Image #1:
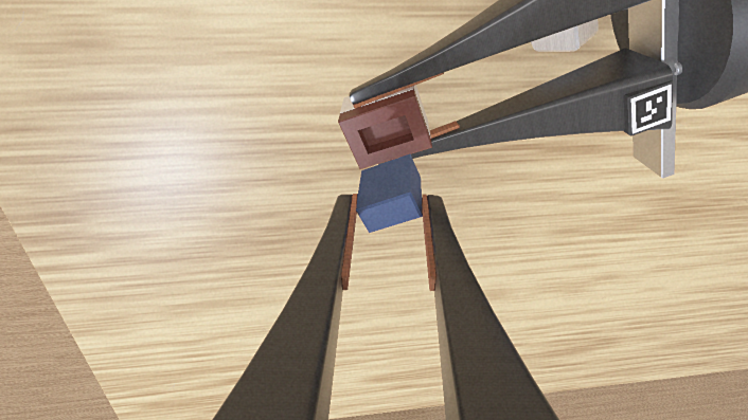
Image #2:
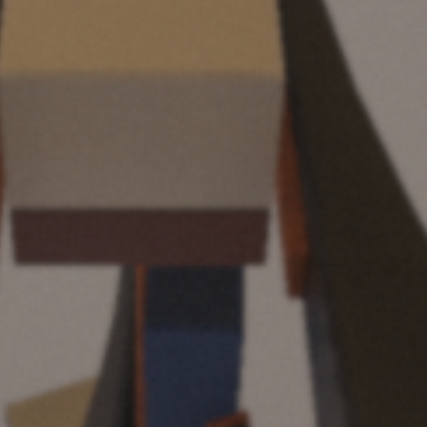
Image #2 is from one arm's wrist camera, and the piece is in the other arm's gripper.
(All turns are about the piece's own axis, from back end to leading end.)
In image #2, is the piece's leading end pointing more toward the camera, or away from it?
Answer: toward
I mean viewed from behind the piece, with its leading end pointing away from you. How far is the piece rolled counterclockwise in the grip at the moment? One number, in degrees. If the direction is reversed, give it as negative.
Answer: 24
